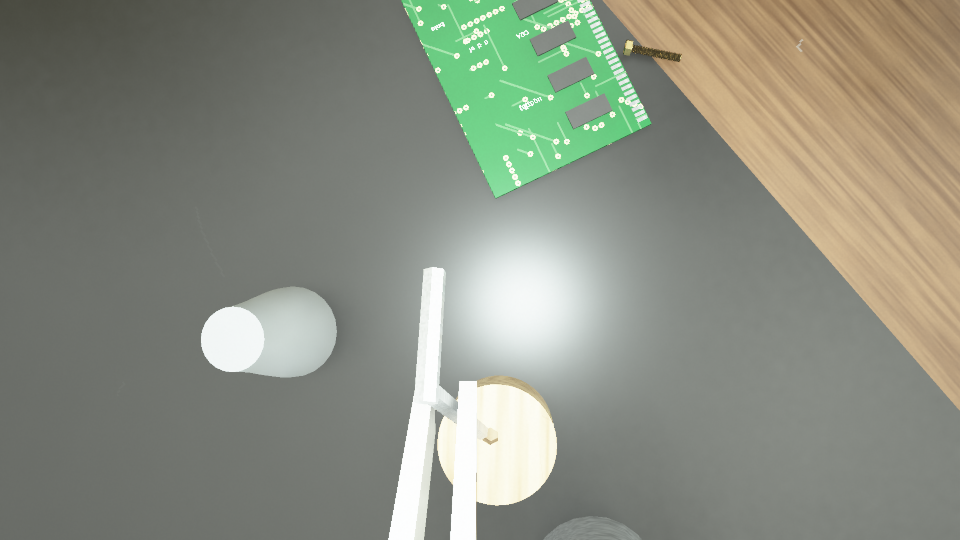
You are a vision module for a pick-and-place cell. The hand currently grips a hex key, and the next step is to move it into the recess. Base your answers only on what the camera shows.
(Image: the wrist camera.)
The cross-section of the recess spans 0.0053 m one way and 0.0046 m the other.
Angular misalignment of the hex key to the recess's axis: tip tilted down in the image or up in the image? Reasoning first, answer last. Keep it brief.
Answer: Tip at (480, 432)
50 mm back along its center line: (446, 405)
If it were straight, that would be at (465, 478)
The difference has a component of 70.6 px up in the image
At about 4.75 px/mm, that's 70.6 / 4.75 = 14.9 mm
Its back end leans asin(14.9 / 50) = 17° that way, so its tip points down in the image
=> Down

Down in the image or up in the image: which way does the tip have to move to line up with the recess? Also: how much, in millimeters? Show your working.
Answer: Tip at (480, 432), recess at (490, 436)
Gap along the axis ≈ 10.3 mm
Pushed straight in, it lands at (483, 425)
Its miss has a component of 10.8 px up in the image
Scale that way ≈ 3.36 px/mm
Offset = 10.8 / 3.36 = 3.2 mm
=> Down, 3.2 mm

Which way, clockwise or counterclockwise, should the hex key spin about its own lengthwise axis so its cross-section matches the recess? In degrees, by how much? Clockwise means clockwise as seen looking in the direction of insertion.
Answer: Clockwise, 1°

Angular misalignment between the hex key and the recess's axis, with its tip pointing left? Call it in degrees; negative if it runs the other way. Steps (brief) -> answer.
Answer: Tip at (480, 432)
50 mm back along its center line: (446, 405)
If it were straight, that would be at (465, 478)
The difference has a component of 20.5 px left
At about 4.68 px/mm, that's 20.5 / 4.68 = 4.4 mm
Its back end leans asin(4.4 / 50) = 5° that way, so its tip points right
=> -5

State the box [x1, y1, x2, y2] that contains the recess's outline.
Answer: [482, 427, 497, 444]

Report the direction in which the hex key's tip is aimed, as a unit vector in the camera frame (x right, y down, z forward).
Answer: [0.15, 0.34, 0.93]
